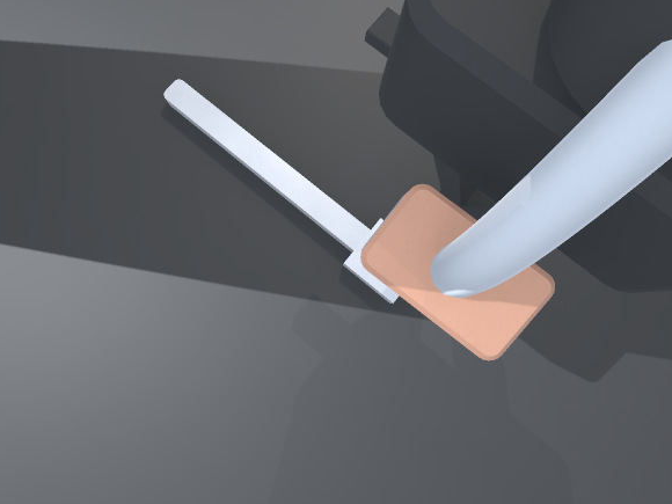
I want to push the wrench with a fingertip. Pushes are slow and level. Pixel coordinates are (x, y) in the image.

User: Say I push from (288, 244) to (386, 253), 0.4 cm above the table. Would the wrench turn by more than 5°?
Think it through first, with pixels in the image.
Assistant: In the image, it goes mostly right.
The center of mass is at (297, 190).
The push's line passes below the center of mass.
Pushing right, below the center of mass, turns it counterclockwise.
Answer: Yes
